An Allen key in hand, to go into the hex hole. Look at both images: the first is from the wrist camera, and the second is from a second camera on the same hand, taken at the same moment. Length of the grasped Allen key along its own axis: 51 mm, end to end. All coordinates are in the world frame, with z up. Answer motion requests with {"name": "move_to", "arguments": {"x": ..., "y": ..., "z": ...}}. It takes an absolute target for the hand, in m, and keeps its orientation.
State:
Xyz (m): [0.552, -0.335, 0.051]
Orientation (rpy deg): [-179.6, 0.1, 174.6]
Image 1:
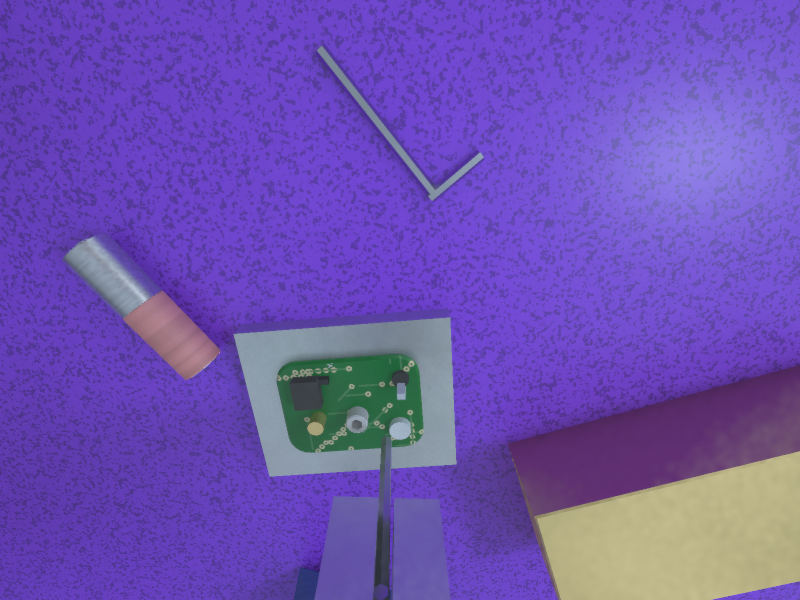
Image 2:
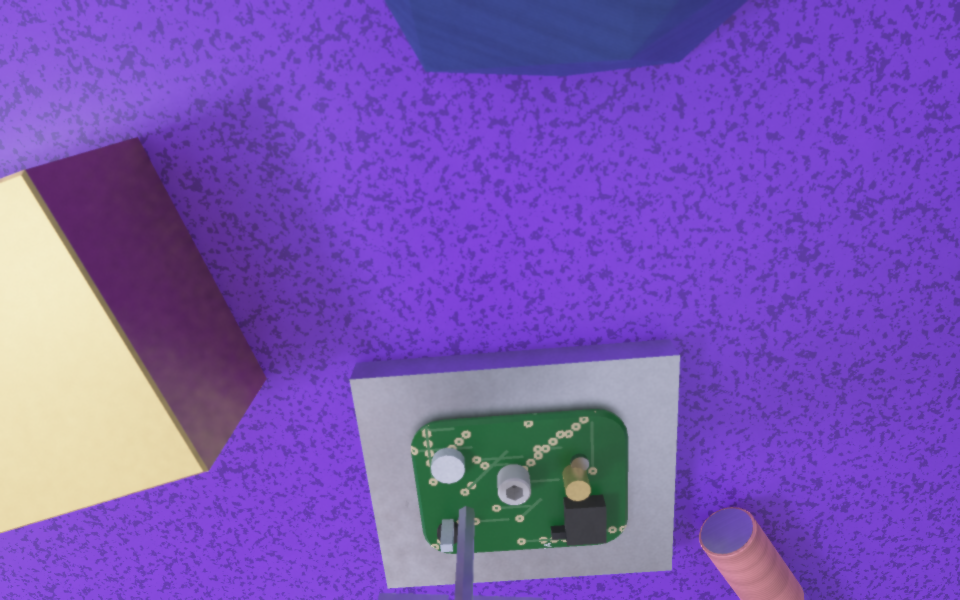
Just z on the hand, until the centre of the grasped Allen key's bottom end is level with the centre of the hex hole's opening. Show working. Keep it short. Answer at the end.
Now at [0.552, -0.335, 0.051]
Move by [0.000, 0.000, -0.007]
x: 0.552 + 0.000 = 0.552
y: -0.335 + 0.000 = -0.335
z: 0.051 - 0.007 = 0.044
Final answer: {"name": "move_to", "arguments": {"x": 0.552, "y": -0.335, "z": 0.044}}
